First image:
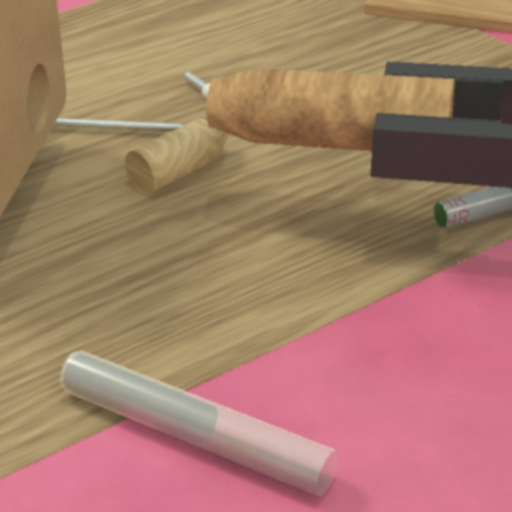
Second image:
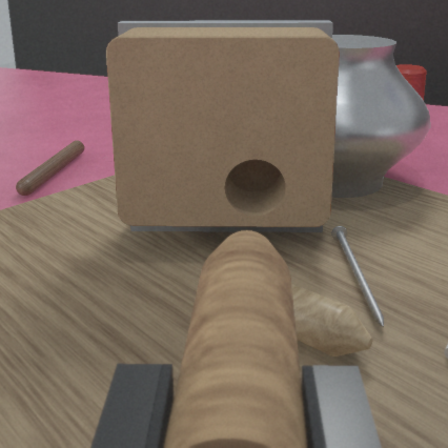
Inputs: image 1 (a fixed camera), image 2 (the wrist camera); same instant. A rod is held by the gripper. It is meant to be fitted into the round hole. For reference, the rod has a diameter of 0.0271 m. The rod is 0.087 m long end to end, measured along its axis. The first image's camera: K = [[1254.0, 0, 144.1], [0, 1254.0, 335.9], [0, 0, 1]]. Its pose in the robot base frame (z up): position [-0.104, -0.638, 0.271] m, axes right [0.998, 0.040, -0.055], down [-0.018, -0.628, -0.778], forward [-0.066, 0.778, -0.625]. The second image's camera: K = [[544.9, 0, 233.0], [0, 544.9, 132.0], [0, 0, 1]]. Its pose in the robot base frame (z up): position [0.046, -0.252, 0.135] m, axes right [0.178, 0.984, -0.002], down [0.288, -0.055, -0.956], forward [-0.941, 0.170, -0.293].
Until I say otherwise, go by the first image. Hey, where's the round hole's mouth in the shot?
(38, 99)
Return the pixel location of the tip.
(211, 102)
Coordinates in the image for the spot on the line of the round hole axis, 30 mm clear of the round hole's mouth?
(112, 104)
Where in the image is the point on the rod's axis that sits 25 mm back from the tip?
(278, 107)
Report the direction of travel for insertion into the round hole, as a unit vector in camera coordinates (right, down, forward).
[-0.97, -0.11, 0.22]
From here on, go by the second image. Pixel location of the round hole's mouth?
(255, 188)
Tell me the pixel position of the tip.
(246, 255)
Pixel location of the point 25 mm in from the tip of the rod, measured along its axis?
(244, 298)
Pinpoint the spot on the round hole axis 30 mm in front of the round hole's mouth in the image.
(256, 217)
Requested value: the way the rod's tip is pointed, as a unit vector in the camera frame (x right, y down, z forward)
[0.05, -0.27, 0.96]
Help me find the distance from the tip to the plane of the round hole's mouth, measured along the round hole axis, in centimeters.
6.97
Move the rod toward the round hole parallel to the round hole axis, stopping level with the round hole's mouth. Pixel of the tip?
(246, 175)
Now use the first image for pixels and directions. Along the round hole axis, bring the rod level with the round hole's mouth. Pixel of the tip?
(33, 91)
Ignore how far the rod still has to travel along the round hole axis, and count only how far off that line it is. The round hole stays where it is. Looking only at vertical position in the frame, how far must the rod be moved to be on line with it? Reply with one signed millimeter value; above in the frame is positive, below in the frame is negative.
-3.1 mm
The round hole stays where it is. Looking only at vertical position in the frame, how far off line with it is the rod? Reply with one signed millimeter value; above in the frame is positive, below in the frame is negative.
+3.1 mm
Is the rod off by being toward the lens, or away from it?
Toward the lens, 6.4 mm.
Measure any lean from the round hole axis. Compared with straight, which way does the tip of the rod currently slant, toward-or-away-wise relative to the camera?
Away from the camera
